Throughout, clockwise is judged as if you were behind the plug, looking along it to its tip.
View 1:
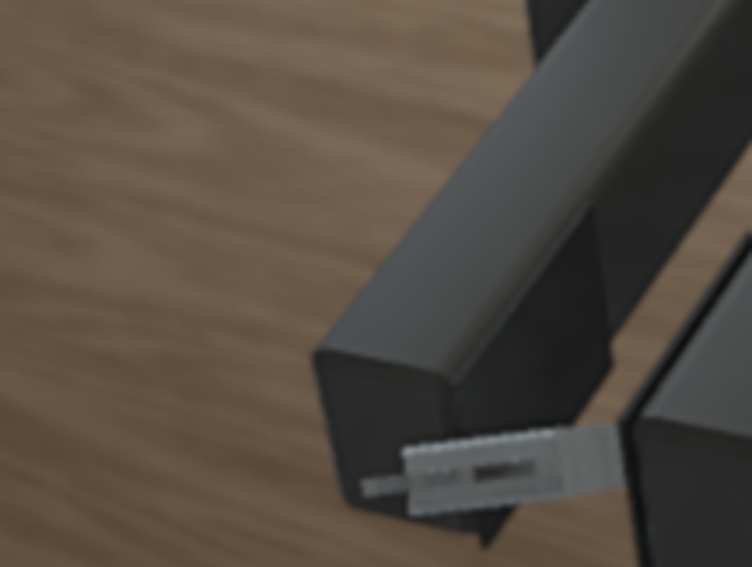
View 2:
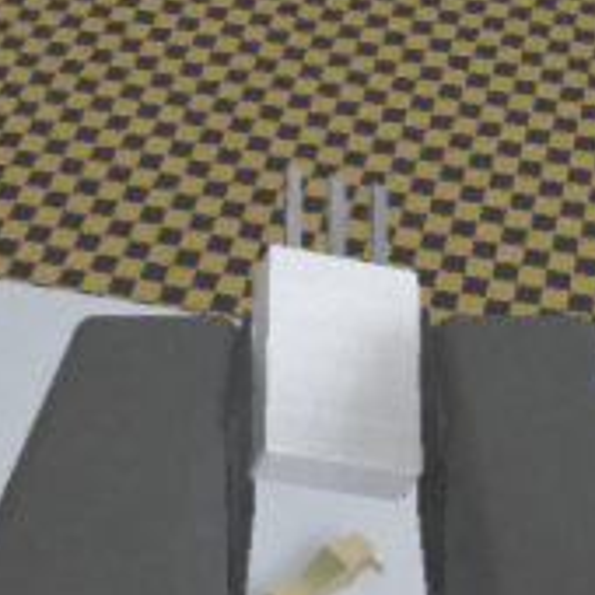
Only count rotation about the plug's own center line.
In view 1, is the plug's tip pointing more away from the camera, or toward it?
toward
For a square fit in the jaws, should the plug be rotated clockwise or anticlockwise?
anticlockwise
